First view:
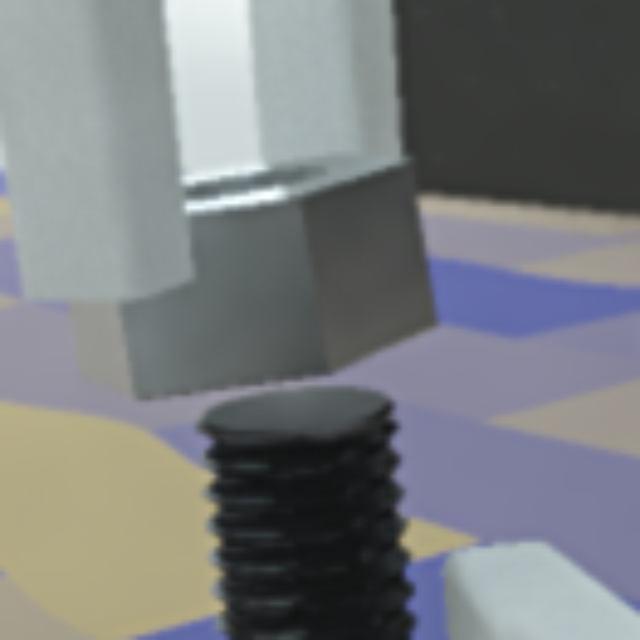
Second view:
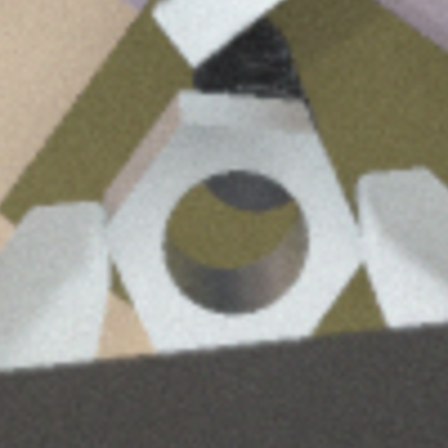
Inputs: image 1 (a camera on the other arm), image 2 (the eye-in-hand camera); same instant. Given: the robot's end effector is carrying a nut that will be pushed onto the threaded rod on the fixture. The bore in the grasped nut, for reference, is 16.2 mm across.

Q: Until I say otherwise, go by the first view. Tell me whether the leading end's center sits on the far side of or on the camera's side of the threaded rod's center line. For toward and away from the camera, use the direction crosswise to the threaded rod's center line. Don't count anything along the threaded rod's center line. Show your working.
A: The first view: leading end at [257, 353], threaded rod at [295, 407]
The second view: leading end at [229, 201], threaded rod at [256, 149]
Let g be the gap along the axis, d the offset away from the first view's camera, and s the offset to the right in the first view
s ≈ -2.6 mm
In the first view it looks 4.5 mm out along the axis: 0.98 g + 0.22 d = 4.5
In the second view it looks -4.2 mm across the axis (right is positive): -0.91 d - 0.41 s = -4.2
Solving: g = 3.3 mm, d = 5.8 mm
Final answer: Far side
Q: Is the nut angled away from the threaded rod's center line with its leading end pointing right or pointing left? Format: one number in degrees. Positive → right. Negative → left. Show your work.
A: Leading end at [257, 353]
10 mm back along its center line: [236, 230]
If it were straight, that would be at [245, 229]
The difference has a component of 8.5 px left
At about 12.49 px/mm, that's 8.5 / 12.49 = 0.7 mm
Its tail end leans asin(0.7 / 10) = 4° that way, so its leading end points right
Final answer: 4
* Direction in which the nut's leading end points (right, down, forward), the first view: [0.16, 0.99, 0.01]
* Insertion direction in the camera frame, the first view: [0.10, 1.00, 0.02]
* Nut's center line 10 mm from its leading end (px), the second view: [234, 231]
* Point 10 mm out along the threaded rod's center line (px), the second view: [260, 170]
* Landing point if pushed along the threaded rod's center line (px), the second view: [228, 194]
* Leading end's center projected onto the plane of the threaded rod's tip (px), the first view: [261, 394]
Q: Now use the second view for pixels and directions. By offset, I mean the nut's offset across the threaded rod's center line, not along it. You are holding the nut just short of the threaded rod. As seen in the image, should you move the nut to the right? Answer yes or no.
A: Yes
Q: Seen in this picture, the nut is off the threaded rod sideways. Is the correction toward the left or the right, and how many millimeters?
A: Toward the right, 3.4 mm
